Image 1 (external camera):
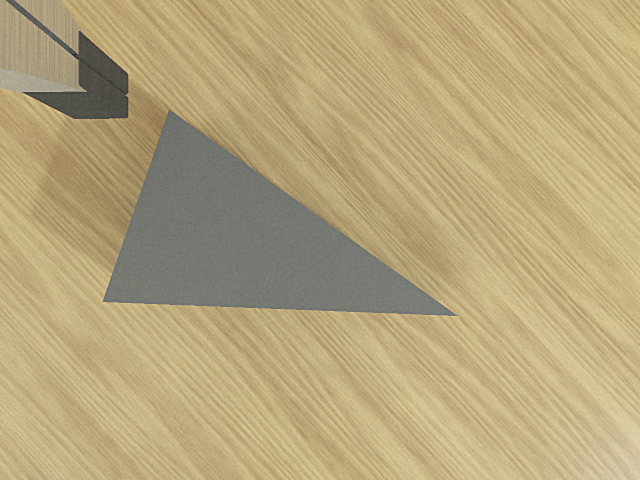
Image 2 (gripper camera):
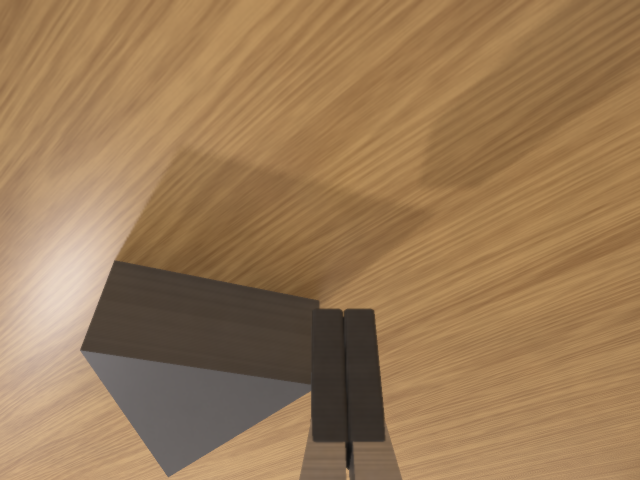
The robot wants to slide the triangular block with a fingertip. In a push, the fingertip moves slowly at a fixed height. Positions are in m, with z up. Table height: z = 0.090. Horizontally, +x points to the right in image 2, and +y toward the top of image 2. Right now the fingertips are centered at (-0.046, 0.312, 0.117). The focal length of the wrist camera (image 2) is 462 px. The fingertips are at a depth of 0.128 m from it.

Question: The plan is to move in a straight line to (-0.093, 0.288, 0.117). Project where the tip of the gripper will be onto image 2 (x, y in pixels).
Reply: (191, 367)

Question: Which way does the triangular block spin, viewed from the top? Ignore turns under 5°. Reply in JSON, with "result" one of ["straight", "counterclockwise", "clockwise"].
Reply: {"result": "counterclockwise"}

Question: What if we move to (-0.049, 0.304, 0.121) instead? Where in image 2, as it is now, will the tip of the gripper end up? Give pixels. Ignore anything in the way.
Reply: (331, 356)

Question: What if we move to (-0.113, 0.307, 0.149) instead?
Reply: (67, 455)

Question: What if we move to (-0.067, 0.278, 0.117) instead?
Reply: (274, 382)

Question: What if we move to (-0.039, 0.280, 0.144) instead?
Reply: (363, 465)

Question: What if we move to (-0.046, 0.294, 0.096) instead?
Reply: (337, 302)

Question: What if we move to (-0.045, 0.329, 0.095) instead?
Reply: (346, 229)
